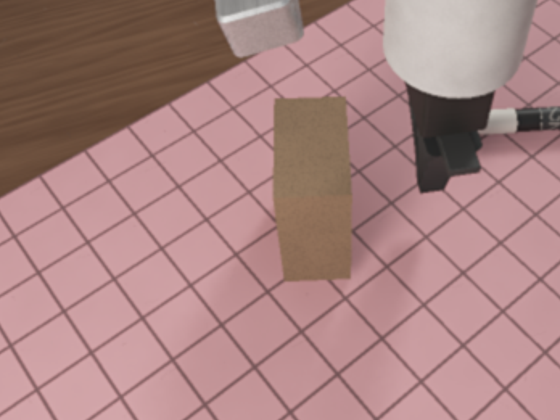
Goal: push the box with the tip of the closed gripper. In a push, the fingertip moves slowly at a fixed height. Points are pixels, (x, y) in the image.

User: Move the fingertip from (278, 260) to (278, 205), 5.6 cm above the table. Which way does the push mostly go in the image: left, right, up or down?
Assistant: up

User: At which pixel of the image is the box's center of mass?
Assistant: (314, 192)

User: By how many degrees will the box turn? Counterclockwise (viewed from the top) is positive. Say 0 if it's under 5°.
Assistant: -19
